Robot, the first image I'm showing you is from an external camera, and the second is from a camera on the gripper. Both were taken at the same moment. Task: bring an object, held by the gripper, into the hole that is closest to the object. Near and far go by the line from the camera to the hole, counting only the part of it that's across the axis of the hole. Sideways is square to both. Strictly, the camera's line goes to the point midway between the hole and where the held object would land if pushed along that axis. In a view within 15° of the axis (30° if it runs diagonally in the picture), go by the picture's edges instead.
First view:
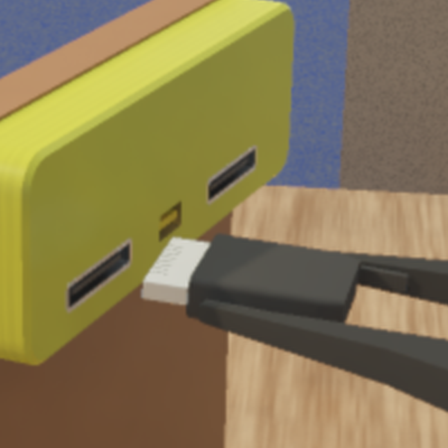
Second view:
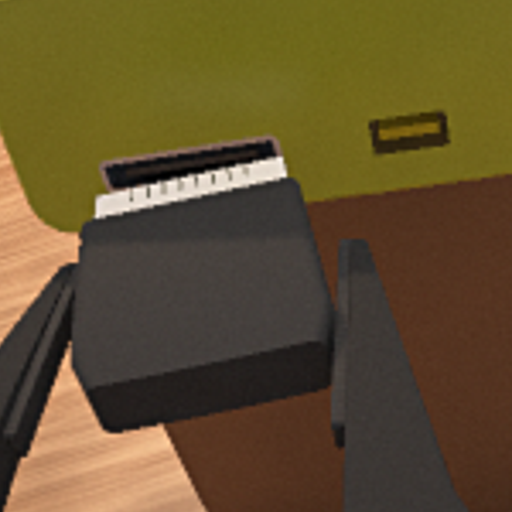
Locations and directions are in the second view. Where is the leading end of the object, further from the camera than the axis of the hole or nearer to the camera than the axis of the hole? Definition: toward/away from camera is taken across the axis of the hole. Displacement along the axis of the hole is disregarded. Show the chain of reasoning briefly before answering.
The second view: leading end at x=191, y=187, hole at x=189, y=165
The first view: leading end at x=157, y=267, hole at x=100, y=274
Let g be the gap along the axis, d the offset away from the second view's camera, and s the offset to the right in the second view
s ≈ 1.5 mm
In the second view it looks 3.3 mm out along the axis: 0.54 g + 0.84 d - 0.01 s = 3.3
In the first view it looks 13.0 mm out along the axis: 0.91 g - 0.05 d + 0.41 s = 13.0
Solving: g = 13.4 mm, d = -4.6 mm
Final answer: nearer

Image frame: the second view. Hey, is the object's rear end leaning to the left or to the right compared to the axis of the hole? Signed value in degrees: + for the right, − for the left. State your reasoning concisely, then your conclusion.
Leading end at x=191, y=187
30 mm back along its center line: x=201, y=303
If it were straight, that would be at x=154, y=302
The difference has a component of 45.1 px to the right
At about 7.24 px/mm, that's 45.1 / 7.24 = 6.2 mm
Its rear end leans asin(6.2 / 30) = 12° that way, so its leading end points to the left
Final answer: 12
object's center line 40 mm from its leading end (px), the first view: x=323, y=293
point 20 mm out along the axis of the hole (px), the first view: x=176, y=289
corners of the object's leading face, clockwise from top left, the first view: x=172, y=237, x=171, y=254, x=141, y=298, x=143, y=280
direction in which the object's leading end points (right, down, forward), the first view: [-0.98, -0.16, 0.09]
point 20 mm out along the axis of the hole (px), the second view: x=167, y=228
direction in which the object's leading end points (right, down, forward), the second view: [-0.25, -0.52, 0.82]
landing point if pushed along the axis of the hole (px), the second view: x=204, y=148
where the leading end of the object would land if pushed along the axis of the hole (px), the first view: x=107, y=257
